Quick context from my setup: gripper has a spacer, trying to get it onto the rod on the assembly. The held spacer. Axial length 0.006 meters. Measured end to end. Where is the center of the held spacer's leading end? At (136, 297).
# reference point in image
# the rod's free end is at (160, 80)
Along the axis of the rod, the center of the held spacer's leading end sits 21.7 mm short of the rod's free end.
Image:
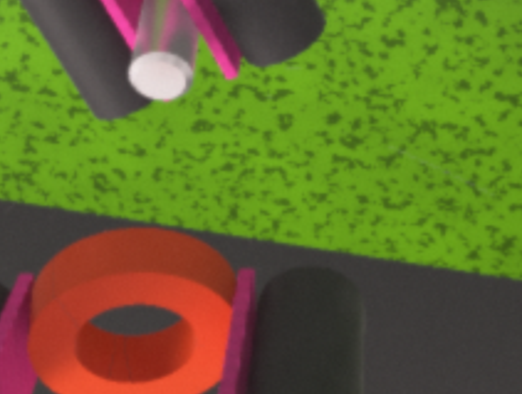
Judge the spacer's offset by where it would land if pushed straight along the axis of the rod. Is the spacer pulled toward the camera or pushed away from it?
pushed
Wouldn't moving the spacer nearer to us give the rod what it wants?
Yes
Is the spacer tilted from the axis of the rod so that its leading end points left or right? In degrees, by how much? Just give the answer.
6° left
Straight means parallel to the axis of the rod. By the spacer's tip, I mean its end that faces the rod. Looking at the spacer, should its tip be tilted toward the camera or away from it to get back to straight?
toward
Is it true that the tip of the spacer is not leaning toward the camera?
Yes
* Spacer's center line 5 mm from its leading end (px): (135, 339)
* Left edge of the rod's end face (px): (135, 77)
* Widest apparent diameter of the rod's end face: 50 px
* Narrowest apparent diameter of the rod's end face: 37 px
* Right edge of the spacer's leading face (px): (237, 300)
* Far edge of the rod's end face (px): (157, 99)
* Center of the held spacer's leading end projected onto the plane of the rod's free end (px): (162, 135)
